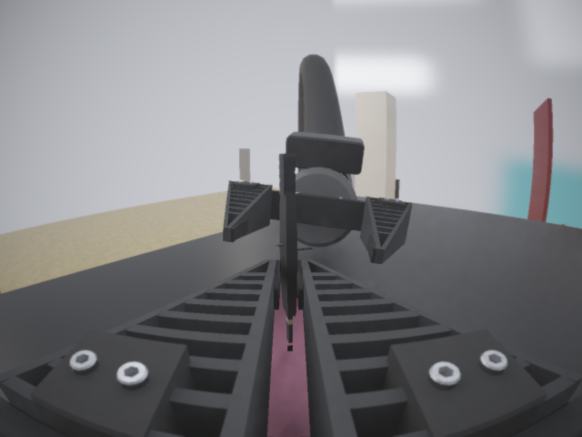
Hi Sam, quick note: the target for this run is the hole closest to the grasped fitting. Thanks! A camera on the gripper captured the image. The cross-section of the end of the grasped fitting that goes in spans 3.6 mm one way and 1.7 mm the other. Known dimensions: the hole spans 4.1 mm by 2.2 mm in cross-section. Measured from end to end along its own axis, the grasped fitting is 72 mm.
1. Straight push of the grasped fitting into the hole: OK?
Not yet. Turn the grasped fitting 15° clockwise, as seen from its rear end. Then slide it straight in.
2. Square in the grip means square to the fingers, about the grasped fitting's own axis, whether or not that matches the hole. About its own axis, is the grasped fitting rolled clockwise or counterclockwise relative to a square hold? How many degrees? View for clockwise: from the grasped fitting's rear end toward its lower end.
Can't tell exactly from this view: probably between 1° counterclockwise and 44° counterclockwise. A closer look or another angle would help.
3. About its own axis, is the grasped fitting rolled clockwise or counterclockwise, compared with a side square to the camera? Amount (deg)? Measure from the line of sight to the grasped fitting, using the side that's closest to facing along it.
Hard to tell from this view: somewhere between 7° clockwise and 37° counterclockwise. A closer look or another angle would help.
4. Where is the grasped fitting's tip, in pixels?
[289, 340]
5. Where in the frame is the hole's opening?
[290, 348]
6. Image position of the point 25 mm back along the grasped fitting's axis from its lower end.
[288, 286]
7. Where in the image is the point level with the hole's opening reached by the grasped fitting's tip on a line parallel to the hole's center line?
[289, 348]
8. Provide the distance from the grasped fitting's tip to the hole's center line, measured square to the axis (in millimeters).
0
